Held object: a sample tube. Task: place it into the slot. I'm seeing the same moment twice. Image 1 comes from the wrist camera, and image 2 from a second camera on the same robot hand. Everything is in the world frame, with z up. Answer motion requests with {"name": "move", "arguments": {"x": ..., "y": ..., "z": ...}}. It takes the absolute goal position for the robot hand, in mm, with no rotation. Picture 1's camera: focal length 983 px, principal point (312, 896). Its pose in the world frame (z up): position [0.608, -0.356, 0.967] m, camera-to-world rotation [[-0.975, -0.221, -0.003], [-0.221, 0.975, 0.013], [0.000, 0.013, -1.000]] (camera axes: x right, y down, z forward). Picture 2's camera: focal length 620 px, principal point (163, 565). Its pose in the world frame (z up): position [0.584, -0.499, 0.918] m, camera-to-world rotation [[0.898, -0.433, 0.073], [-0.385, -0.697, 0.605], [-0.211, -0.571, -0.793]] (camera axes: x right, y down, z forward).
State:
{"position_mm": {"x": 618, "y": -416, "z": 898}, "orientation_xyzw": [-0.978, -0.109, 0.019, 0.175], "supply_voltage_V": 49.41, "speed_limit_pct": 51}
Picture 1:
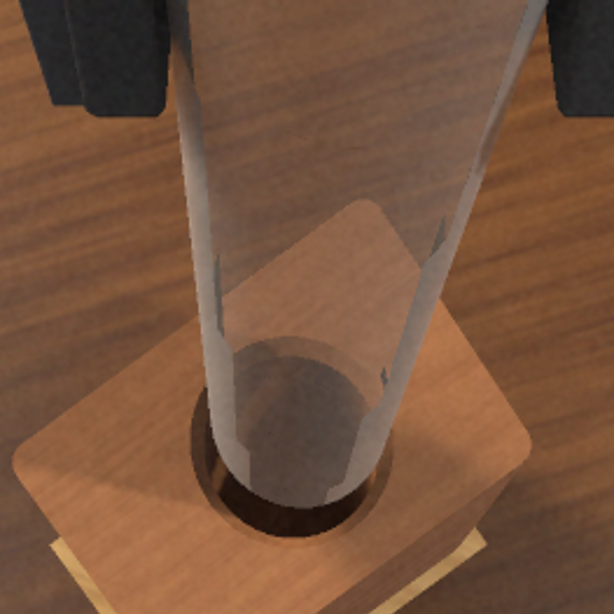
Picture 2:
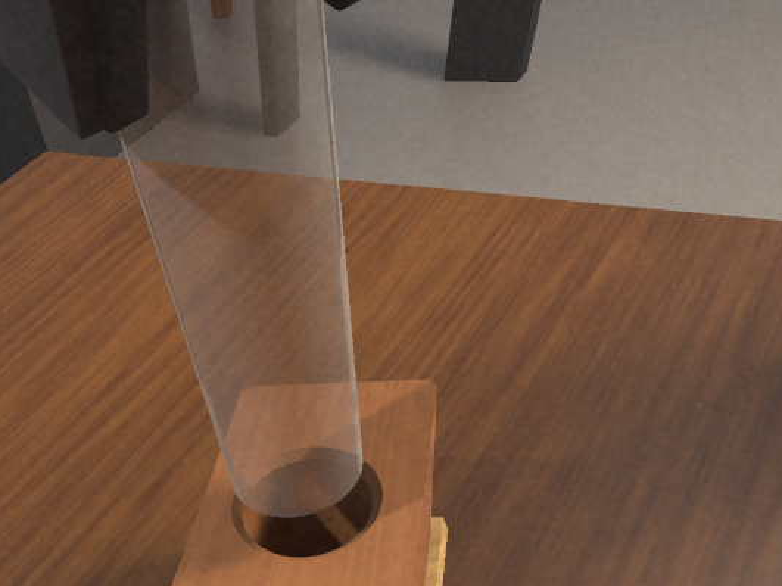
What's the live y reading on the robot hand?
-416 mm
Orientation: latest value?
[-0.978, -0.109, 0.019, 0.175]
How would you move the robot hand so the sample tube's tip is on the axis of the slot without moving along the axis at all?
{"name": "move", "arguments": {"x": 619, "y": -416, "z": 898}}
